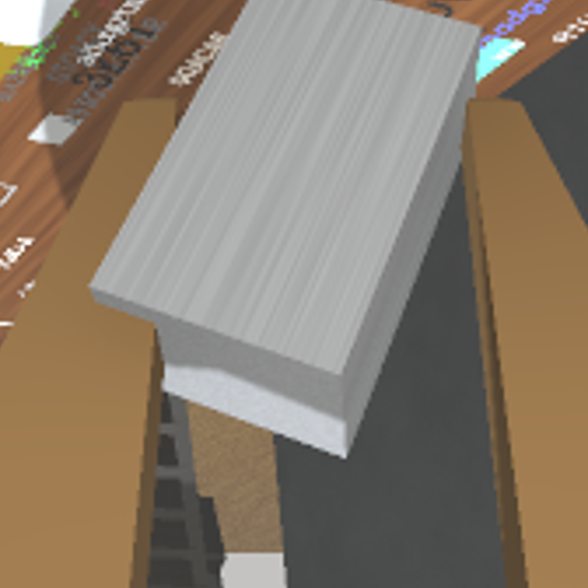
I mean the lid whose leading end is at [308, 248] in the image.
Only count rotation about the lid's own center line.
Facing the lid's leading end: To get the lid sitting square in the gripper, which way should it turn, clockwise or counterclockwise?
Clockwise
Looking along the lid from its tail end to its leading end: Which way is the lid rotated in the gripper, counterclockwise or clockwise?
Clockwise
